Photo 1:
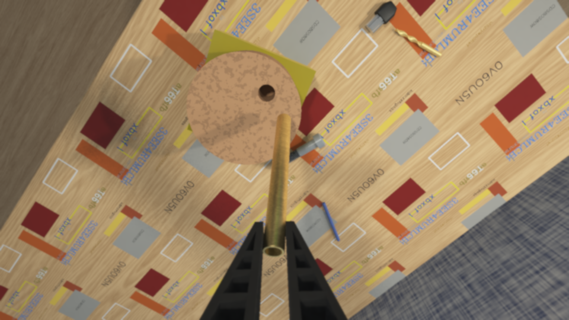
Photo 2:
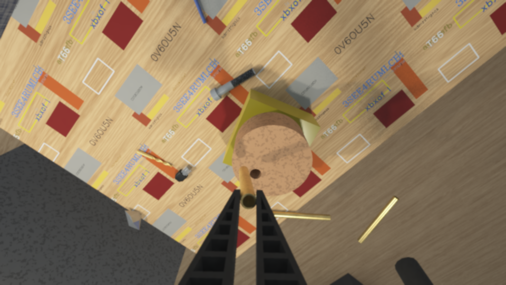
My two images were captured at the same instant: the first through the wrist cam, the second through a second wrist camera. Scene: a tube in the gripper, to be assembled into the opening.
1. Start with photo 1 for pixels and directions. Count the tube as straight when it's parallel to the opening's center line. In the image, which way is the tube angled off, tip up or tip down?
Tip up
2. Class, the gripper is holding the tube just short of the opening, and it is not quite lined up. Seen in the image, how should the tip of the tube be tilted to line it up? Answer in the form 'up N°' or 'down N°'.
down 20°
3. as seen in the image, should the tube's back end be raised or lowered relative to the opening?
it should be raised.
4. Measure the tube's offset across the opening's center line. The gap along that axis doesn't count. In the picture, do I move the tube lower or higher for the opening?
Move it higher in the picture.
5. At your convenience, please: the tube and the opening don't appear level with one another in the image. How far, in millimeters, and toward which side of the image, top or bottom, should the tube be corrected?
Toward the top, 17 mm
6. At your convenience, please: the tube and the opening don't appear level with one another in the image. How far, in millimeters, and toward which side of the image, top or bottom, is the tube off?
Toward the bottom, 17 mm
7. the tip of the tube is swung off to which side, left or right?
right
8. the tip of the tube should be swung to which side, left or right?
left
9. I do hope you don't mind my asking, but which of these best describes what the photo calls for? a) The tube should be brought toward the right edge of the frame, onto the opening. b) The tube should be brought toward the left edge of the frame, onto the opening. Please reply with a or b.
b
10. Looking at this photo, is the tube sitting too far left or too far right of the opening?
It's sitting too far right.
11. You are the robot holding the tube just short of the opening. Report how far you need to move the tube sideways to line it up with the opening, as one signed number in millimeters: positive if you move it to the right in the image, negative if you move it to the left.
-14 mm
